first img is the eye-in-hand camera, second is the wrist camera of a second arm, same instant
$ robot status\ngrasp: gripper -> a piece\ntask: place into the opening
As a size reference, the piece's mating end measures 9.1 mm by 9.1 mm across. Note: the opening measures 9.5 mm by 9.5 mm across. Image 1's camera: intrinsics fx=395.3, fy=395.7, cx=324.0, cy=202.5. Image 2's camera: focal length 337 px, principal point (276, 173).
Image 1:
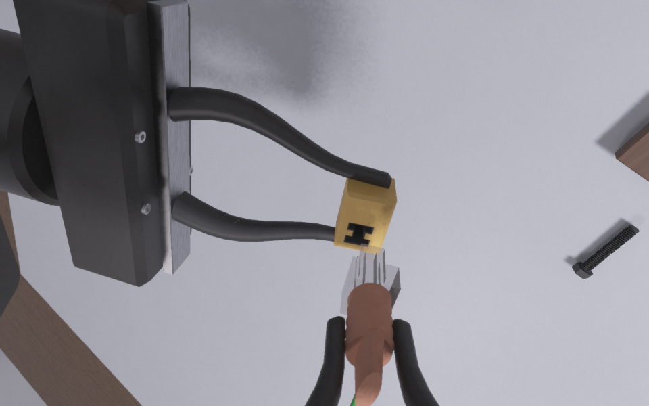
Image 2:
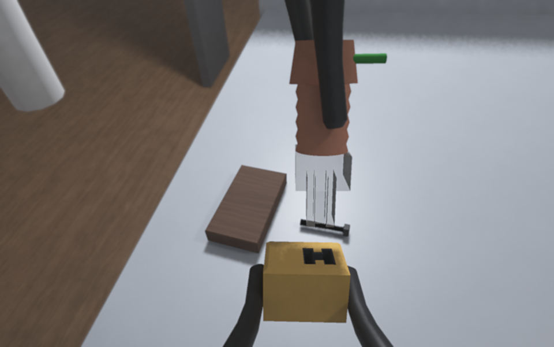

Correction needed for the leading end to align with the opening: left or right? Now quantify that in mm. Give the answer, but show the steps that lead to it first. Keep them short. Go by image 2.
Leading end at (319, 221), opening at (318, 255)
Gap along the axis ≈ 10.7 mm
Pushed straight in, it lands at (318, 248)
Its miss has a component of 0.8 px left
Scale that way ≈ 2.92 px/mm
Offset = 0.8 / 2.92 = 0.3 mm
So: Right, 0.3 mm
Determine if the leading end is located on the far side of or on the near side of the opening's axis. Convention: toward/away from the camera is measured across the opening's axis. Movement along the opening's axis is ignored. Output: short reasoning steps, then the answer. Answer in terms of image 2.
Image 2: leading end at (319, 221), opening at (318, 255)
Image 1: leading end at (369, 254), opening at (358, 234)
Let g be the gap along the axis, d the offset away from image 2's camera, and s the offset to the right in image 2
s ≈ -0.3 mm
In image 2 it looks 11.6 mm out along the axis: 0.86 g + 0.51 d = 11.6
In image 1 it looks 4.6 mm across the axis (right is positive): 0.95 d - 0.32 s = 4.6
Solving: g = 10.7 mm, d = 4.7 mm
So: Far side
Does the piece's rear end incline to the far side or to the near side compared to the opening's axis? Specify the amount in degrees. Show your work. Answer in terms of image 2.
If it were straight, the piece would be seen about 65° from end-on
It's seen about 64° from end-on
Its rear end leans 65 - 64 = 1° to the near side, so its leading end points to the far side
So: Near side, 1°
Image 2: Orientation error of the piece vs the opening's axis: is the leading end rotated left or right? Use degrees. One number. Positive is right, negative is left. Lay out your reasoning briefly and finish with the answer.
Leading end at (319, 221)
30 mm back along its center line: (321, 134)
If it were straight, that would be at (324, 134)
The difference has a component of 2.2 px left
At about 3.19 px/mm, that's 2.2 / 3.19 = 0.7 mm
Its rear end leans asin(0.7 / 30) = 1° that way, so its leading end points right
So: +1
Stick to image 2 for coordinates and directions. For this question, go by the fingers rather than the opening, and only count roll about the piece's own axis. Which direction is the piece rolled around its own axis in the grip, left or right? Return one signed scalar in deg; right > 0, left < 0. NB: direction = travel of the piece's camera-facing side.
-12
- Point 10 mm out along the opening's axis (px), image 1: (358, 250)
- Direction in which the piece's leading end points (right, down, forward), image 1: [0.11, -0.51, 0.85]
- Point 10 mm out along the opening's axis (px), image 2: (319, 229)
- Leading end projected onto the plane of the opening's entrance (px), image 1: (369, 237)
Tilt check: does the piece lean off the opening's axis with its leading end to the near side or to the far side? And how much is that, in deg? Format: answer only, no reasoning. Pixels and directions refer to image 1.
Far side, 2°
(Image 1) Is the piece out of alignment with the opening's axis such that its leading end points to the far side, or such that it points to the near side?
Far side
